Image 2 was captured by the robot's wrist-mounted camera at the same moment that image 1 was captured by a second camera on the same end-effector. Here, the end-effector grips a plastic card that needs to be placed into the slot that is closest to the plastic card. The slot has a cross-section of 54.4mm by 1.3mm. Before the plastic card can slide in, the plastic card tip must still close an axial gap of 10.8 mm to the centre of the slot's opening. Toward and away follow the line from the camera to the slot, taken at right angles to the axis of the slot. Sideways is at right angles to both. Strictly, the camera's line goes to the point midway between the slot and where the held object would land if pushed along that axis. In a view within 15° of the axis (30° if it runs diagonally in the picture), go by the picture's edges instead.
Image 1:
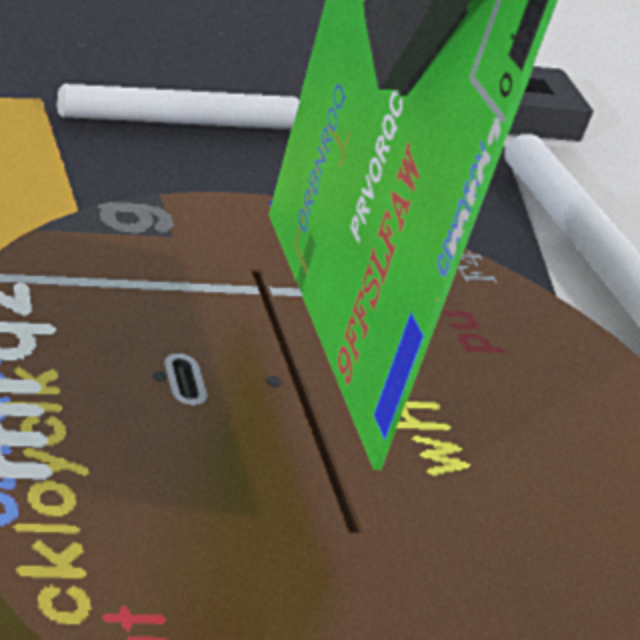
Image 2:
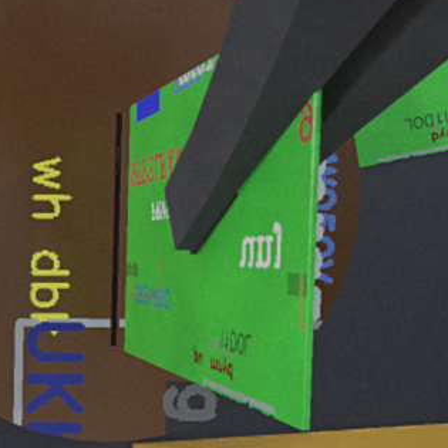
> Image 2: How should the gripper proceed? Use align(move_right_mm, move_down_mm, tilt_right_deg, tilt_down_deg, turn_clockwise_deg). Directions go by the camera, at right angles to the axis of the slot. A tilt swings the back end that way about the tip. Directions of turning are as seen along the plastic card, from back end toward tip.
align(0.0, 0.1, 0, 0, 0)
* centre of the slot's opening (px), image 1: (299, 383)
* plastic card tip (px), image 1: (317, 327)
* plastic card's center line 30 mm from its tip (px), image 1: (372, 148)
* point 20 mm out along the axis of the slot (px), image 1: (333, 275)
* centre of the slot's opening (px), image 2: (117, 230)
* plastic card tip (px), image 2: (129, 229)
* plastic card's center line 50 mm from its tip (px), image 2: (210, 223)
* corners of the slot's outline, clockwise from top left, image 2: (117, 117), (122, 117), (117, 342), (111, 342)
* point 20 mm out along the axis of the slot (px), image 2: (140, 229)
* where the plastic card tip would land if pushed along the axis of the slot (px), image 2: (117, 230)
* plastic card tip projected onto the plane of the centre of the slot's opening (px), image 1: (299, 384)
